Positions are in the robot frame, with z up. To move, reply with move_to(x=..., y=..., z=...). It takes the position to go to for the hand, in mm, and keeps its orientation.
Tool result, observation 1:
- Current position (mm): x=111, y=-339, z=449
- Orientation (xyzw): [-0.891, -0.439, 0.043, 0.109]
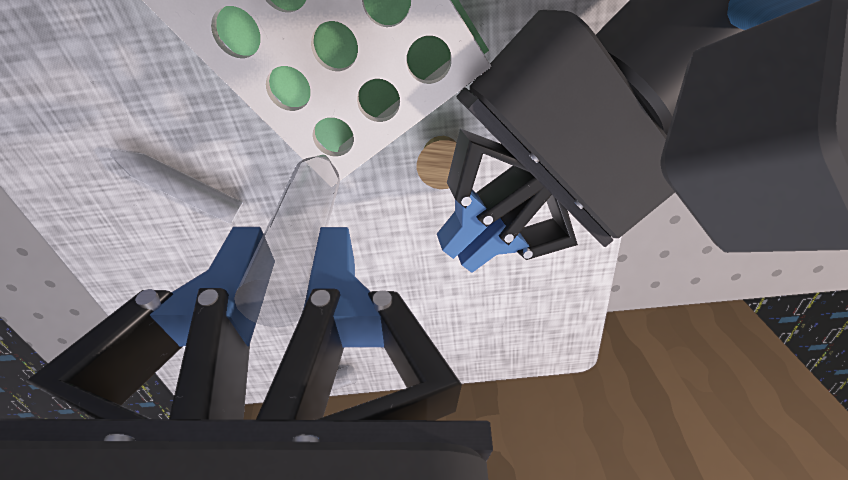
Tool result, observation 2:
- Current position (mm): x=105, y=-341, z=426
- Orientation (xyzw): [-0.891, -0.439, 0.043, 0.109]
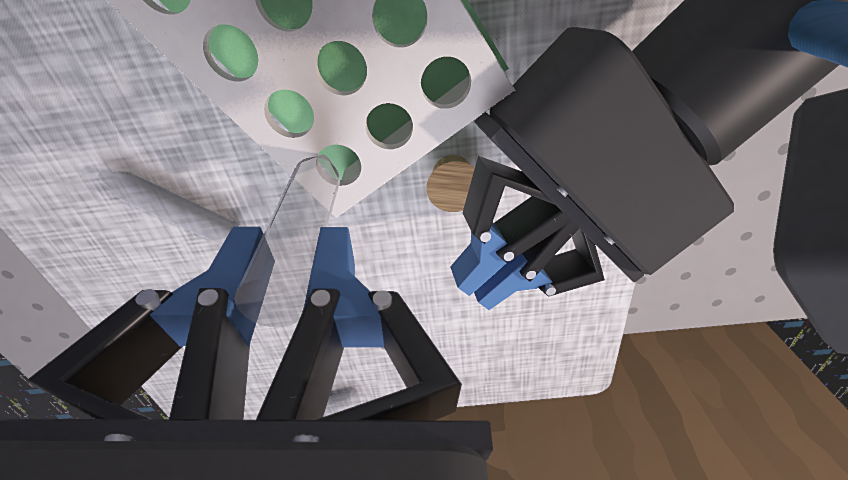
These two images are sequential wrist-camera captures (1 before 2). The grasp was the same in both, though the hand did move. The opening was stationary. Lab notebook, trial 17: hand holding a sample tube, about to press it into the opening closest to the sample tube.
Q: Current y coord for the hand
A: -341 mm
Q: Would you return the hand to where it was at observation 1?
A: move_to(x=111, y=-339, z=449)
